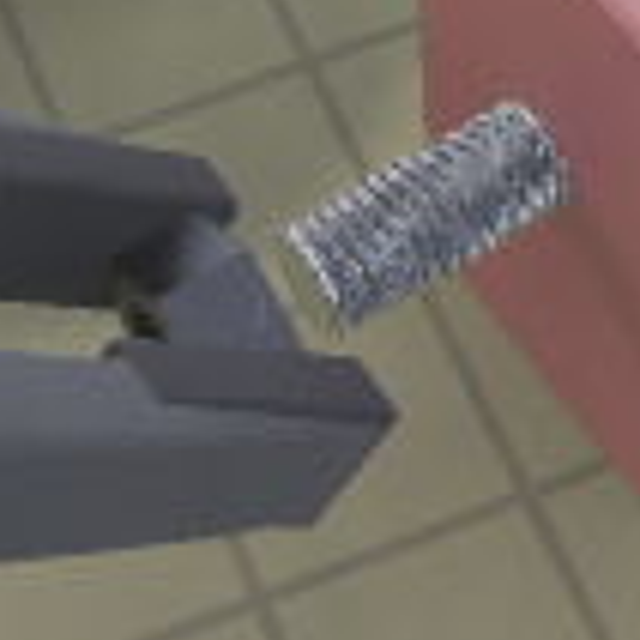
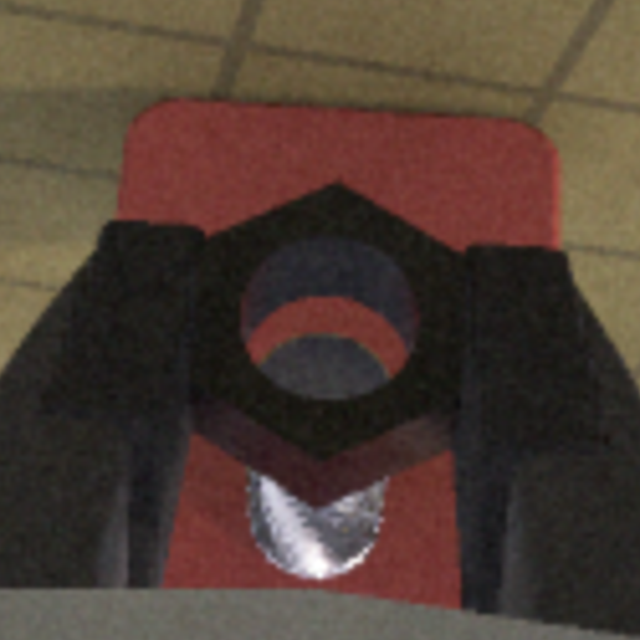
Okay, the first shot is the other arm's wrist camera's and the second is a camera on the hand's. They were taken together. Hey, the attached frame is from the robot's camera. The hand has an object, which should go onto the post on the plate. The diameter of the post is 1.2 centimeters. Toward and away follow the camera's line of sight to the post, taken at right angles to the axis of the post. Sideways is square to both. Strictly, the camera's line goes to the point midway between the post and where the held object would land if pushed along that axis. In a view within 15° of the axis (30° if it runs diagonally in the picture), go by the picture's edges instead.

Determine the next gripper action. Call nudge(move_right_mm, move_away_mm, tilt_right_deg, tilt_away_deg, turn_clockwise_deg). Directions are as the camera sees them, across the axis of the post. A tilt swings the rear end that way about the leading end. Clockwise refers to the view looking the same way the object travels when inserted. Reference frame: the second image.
nudge(-0.2, 0.2, 0, 0, 0)
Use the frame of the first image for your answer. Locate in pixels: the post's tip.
(305, 286)
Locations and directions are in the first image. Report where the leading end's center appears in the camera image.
(256, 311)
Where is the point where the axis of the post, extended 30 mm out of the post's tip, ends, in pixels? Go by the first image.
(33, 444)
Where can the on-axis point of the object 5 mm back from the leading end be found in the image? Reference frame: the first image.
(212, 337)
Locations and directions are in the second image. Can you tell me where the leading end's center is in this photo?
(325, 373)
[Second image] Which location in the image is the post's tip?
(321, 398)
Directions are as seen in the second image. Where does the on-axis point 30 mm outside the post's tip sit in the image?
(333, 222)
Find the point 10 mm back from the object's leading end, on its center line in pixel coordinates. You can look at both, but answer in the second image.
(329, 318)
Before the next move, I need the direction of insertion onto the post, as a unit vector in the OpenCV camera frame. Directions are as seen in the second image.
[0.02, 0.47, 0.88]
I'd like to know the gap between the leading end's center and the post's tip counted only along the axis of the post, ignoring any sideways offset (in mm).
5 mm
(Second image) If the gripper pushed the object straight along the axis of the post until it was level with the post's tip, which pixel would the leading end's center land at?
(323, 400)
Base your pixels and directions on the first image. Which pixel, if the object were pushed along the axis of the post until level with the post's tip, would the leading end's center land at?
(304, 284)
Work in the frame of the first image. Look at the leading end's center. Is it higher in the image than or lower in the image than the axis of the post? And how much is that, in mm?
0 mm
